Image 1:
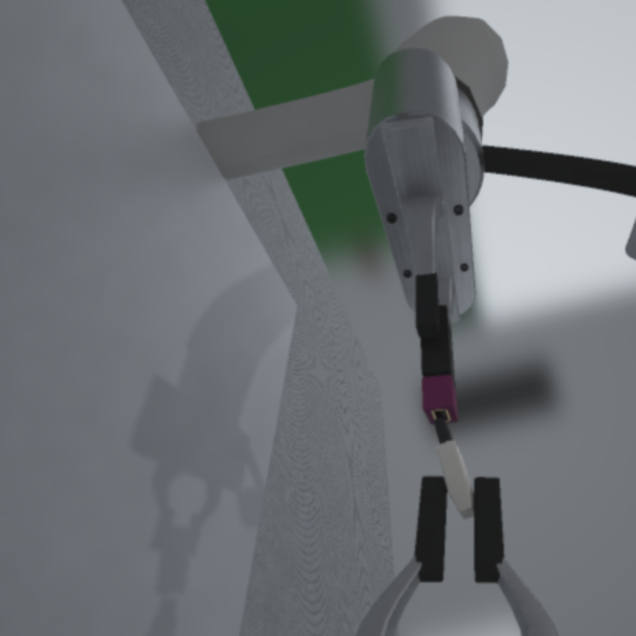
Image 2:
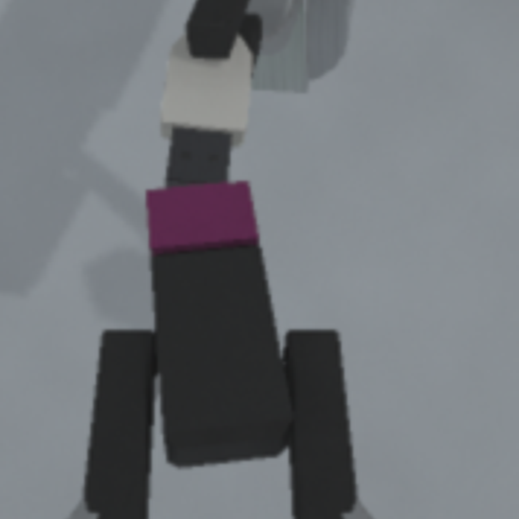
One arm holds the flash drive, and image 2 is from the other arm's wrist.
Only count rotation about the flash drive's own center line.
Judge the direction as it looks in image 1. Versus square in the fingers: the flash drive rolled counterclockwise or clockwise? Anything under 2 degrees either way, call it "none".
Counterclockwise
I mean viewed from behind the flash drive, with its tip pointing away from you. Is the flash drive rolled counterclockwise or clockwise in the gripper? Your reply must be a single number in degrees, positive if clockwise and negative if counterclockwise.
-11
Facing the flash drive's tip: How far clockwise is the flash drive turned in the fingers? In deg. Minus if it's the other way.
+11
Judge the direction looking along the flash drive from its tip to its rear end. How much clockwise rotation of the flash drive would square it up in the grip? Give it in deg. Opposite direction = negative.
-11
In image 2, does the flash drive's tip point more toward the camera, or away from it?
Toward
